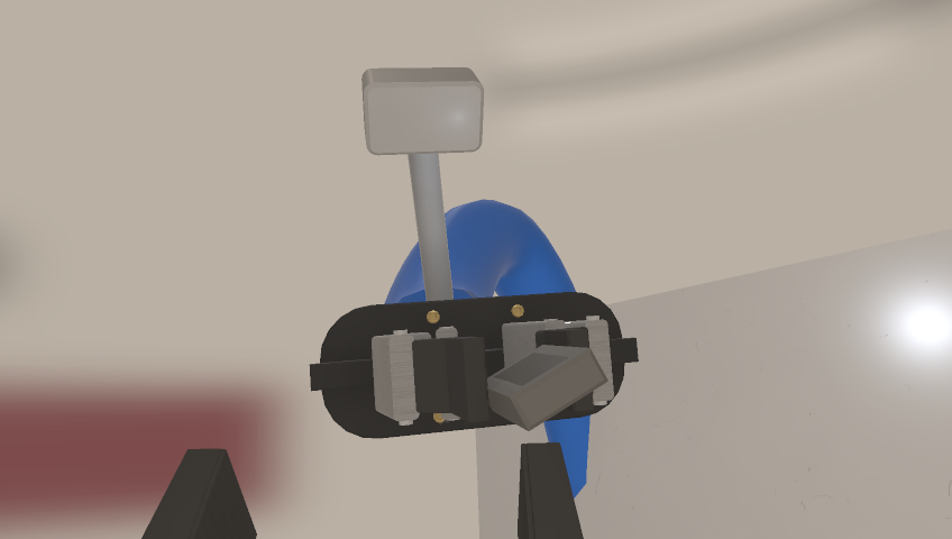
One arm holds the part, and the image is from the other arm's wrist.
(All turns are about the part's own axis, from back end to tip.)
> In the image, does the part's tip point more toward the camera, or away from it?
Toward
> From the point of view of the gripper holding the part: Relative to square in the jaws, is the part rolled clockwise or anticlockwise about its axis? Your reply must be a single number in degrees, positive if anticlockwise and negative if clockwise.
-25
